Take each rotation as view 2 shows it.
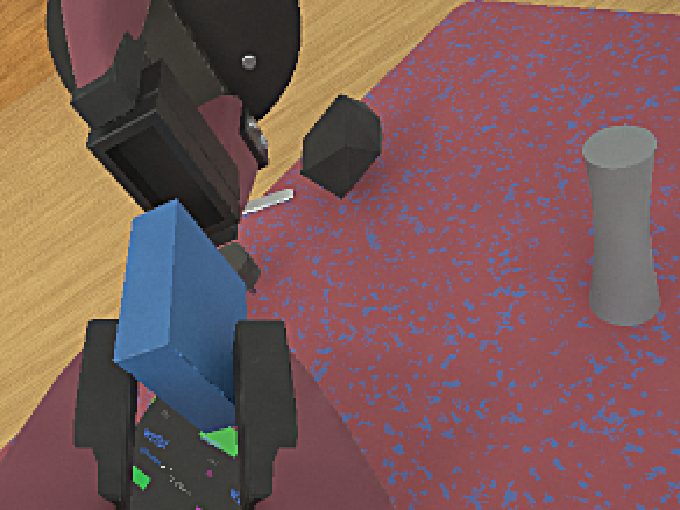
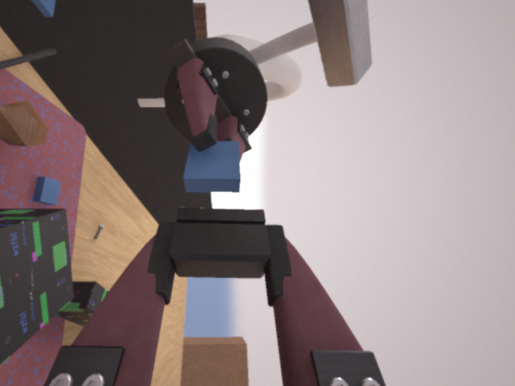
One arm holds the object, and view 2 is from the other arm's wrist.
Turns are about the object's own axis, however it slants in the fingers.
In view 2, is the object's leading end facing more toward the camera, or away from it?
Toward

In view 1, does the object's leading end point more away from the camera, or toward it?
Away

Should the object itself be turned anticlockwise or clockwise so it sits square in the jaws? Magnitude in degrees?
Anticlockwise, 31.5 degrees

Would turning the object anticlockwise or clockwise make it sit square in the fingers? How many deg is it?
Anticlockwise, 31.5 degrees
